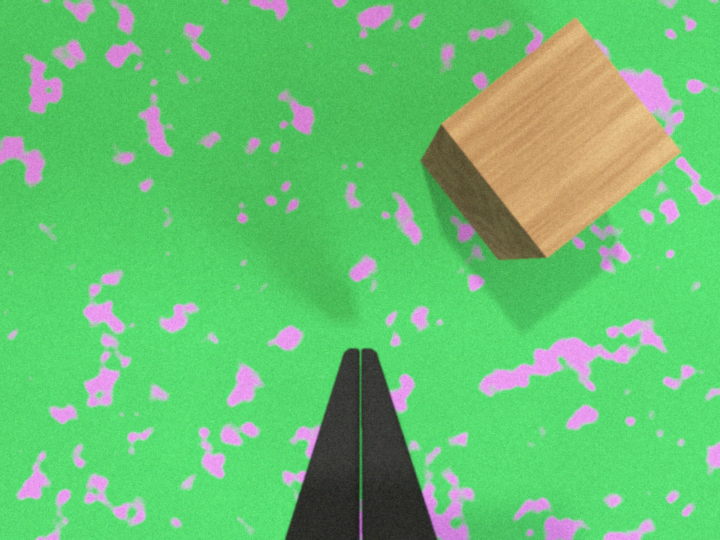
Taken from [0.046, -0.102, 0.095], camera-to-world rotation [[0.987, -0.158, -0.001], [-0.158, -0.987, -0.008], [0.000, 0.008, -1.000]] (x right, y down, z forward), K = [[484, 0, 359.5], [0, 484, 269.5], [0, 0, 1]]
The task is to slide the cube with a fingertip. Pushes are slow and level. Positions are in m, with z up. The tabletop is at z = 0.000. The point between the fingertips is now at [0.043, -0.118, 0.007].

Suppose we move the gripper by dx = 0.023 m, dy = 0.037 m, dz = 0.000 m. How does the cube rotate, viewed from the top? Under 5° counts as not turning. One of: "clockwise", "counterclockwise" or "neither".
clockwise

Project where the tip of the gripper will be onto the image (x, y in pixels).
[452, 136]

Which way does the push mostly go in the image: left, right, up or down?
up

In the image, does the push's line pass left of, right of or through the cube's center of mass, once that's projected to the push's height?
Left of it

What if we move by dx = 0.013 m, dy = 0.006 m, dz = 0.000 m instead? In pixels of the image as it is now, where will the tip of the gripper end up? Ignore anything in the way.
[428, 309]

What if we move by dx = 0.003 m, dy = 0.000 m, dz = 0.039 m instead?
[392, 421]
